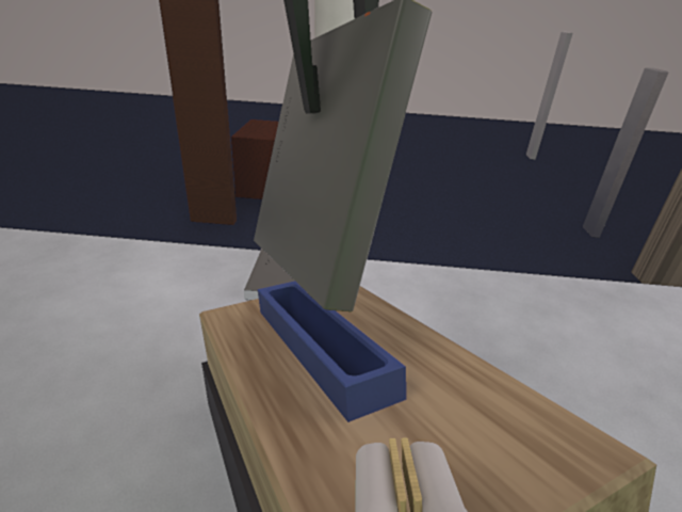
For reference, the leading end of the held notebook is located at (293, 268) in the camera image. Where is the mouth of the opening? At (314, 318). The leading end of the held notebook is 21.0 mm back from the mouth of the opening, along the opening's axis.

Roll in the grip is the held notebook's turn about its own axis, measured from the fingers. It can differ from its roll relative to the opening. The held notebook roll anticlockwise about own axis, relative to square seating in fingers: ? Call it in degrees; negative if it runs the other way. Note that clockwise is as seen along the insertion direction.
5

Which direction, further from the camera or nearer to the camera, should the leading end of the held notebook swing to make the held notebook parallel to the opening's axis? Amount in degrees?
further, 4 degrees

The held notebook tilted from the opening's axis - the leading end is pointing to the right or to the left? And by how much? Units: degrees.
left, 19 degrees

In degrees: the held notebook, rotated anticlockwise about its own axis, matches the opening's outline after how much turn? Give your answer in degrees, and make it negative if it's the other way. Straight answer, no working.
1
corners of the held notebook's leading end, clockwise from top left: (252, 240), (274, 243), (354, 312), (324, 310)
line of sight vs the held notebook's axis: 76 degrees
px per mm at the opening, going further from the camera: 1.1
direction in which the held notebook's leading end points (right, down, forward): [-0.24, 0.95, 0.18]
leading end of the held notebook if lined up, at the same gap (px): (310, 267)
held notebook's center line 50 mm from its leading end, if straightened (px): (277, 128)
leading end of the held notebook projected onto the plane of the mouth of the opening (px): (298, 320)
